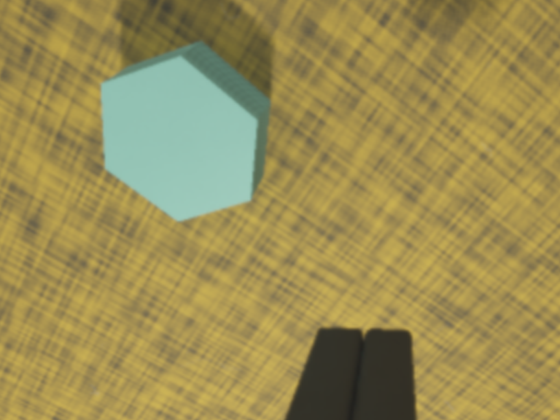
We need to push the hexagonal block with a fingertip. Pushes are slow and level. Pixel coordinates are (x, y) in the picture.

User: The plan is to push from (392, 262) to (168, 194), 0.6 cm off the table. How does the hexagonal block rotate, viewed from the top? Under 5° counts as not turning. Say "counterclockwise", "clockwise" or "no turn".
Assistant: clockwise
